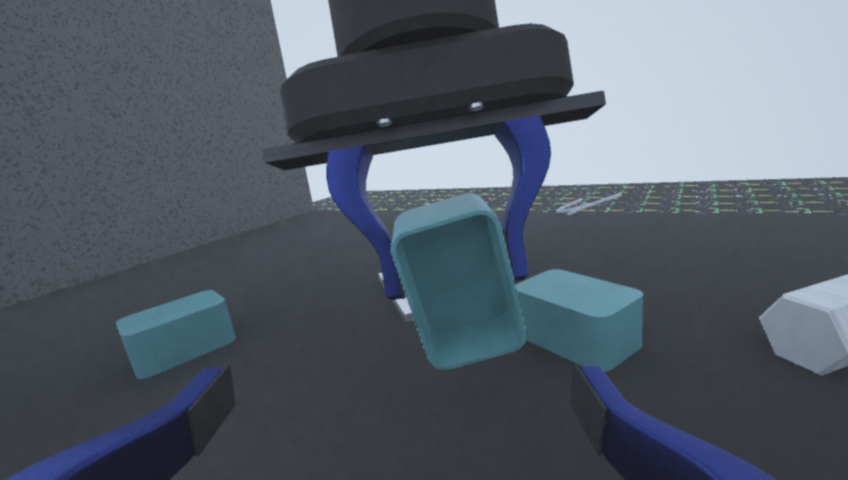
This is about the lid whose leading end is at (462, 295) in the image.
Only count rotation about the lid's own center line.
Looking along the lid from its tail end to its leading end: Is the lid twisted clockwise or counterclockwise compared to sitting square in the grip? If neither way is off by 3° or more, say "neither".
clockwise
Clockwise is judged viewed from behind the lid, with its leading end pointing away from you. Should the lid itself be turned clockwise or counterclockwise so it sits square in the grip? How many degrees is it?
7° counterclockwise
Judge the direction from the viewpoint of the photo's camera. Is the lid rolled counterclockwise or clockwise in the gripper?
counterclockwise
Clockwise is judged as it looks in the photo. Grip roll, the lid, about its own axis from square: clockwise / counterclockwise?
counterclockwise
